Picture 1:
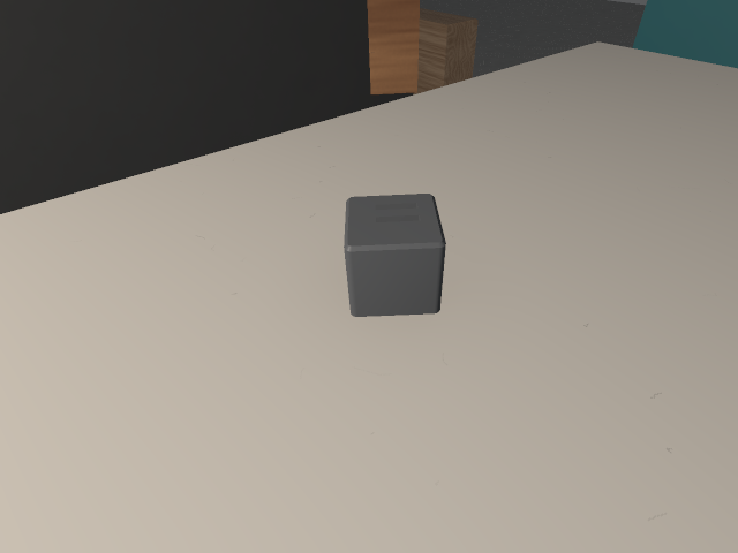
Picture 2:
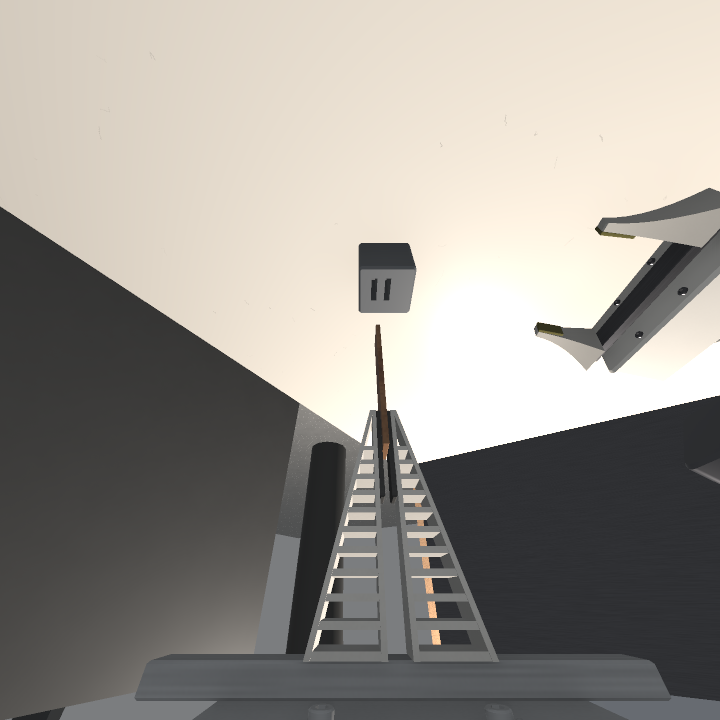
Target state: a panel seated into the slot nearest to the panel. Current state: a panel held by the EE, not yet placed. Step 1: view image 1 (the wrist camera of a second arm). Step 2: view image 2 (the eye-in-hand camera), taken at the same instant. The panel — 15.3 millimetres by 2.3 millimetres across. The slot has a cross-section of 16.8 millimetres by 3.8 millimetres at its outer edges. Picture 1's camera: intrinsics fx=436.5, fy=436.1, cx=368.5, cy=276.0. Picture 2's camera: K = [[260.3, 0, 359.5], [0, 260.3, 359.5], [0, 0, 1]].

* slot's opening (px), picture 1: [396, 206]
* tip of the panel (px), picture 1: [393, 93]
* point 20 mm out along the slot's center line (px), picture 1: [396, 159]
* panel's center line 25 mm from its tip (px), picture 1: [393, 5]
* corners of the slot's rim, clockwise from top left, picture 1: [375, 204], [417, 202], [418, 208], [375, 209]
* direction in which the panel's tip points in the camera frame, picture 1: [0.04, 0.76, 0.65]
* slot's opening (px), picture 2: [374, 289]
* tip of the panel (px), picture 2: [377, 334]
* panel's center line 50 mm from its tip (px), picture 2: [382, 413]
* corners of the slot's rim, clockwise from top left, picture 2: [371, 278], [377, 278], [376, 300], [370, 300]
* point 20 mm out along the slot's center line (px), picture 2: [375, 308]
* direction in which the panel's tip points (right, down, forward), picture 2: [0.00, -0.74, 0.67]
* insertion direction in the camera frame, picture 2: [0.00, -0.74, 0.67]
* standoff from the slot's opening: 43.7 mm
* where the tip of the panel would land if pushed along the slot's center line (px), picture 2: [374, 290]
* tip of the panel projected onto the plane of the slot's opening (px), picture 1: [394, 206]

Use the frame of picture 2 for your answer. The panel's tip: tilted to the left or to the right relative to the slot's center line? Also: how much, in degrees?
0°

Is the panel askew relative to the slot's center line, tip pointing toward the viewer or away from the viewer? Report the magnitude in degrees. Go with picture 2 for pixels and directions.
0°
